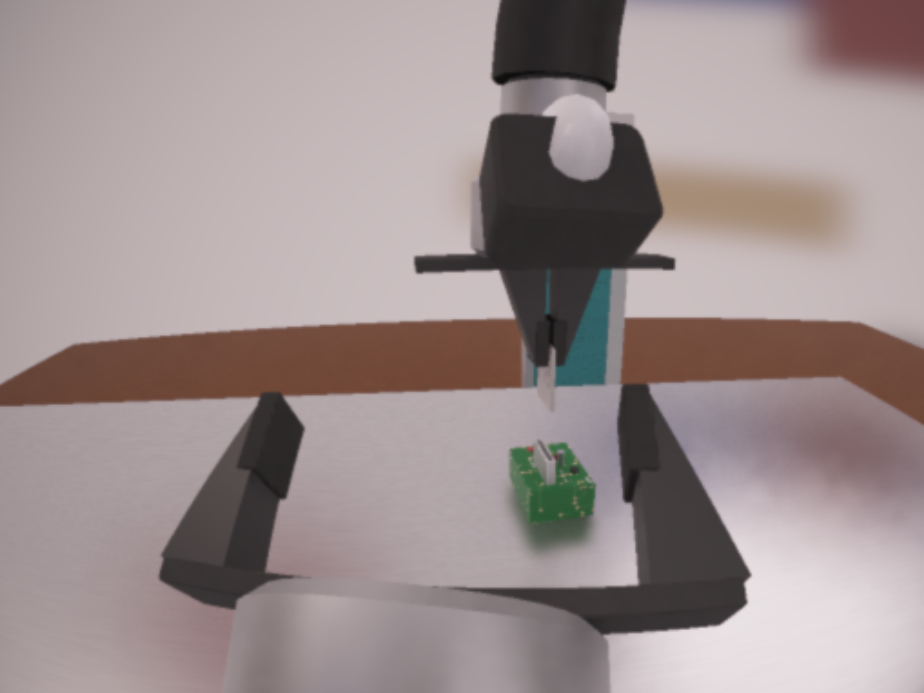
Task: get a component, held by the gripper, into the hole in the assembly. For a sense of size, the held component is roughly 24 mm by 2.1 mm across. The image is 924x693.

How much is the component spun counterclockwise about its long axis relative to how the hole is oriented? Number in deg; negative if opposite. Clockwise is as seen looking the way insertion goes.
0

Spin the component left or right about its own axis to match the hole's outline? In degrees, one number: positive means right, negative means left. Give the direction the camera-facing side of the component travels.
0

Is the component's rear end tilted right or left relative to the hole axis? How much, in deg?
0°

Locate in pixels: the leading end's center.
[545, 403]

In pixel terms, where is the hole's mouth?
[544, 449]

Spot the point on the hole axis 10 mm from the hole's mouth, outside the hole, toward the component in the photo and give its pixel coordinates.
[544, 432]

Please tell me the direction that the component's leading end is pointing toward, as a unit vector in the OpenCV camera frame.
[-0.03, 0.94, 0.35]

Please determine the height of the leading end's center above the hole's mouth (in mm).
27 mm

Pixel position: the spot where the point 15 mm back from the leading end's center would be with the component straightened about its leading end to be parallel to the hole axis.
[546, 375]

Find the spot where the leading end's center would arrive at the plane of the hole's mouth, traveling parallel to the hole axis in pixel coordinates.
[544, 449]

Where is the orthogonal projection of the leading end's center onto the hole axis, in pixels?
[545, 403]
